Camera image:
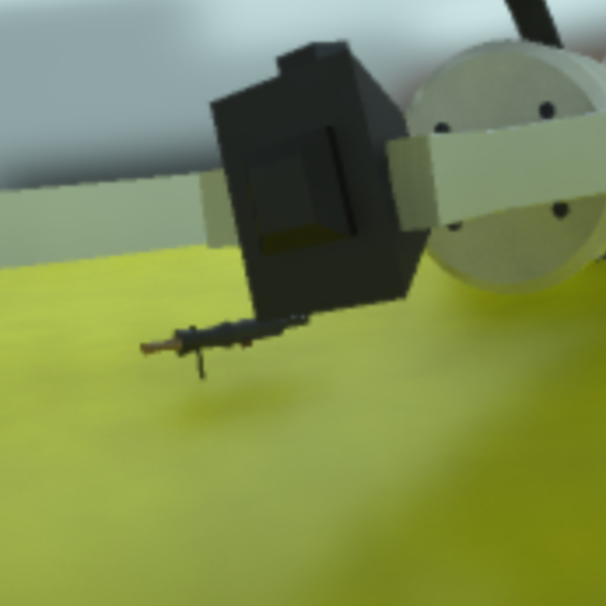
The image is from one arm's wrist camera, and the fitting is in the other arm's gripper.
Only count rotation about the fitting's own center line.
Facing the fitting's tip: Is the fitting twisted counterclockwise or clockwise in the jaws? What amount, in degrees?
6° counterclockwise
